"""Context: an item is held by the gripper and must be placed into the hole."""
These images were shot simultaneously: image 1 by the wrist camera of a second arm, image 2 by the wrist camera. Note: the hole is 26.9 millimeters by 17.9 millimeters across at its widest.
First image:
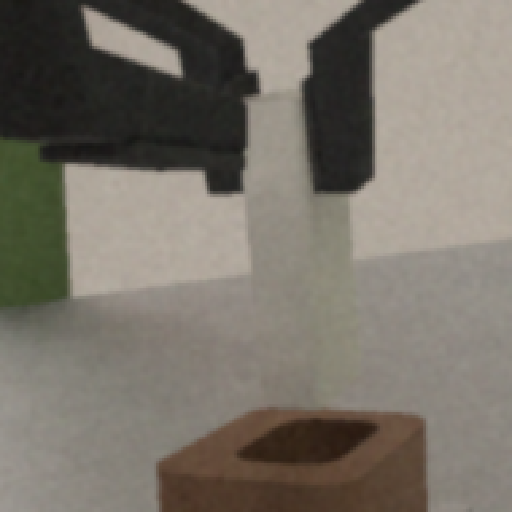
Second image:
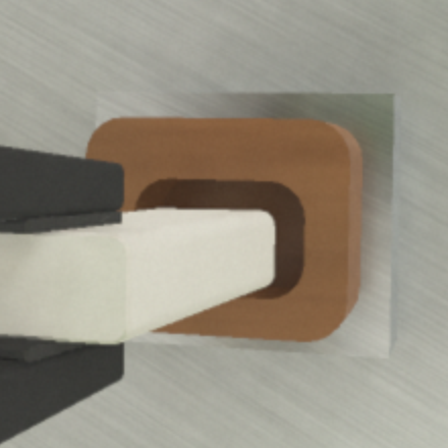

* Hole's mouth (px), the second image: (217, 238)

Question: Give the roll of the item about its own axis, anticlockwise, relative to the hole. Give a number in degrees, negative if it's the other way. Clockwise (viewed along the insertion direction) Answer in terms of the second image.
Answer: 1.1
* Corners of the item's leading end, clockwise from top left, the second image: (146, 208), (275, 211), (275, 287), (146, 281)
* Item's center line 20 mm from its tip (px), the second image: (152, 259)

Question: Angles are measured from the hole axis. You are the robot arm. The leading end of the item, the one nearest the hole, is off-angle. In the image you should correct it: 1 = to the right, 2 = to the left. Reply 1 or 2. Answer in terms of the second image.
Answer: 2

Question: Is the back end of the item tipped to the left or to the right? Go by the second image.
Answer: left
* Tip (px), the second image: (209, 247)
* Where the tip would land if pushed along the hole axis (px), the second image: (223, 242)
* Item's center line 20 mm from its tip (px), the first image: (304, 269)
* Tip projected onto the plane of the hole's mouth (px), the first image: (315, 438)
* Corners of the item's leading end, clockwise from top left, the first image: (258, 408), (305, 368), (365, 371), (323, 412)

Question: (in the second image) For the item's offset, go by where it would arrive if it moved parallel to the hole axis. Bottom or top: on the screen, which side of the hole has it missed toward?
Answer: bottom

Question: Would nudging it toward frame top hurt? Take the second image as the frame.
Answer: No
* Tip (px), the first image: (314, 389)
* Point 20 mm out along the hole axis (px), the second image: (180, 249)
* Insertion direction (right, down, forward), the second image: [0.23, 0.01, 0.97]
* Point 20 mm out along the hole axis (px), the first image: (305, 318)
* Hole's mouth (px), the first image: (310, 440)
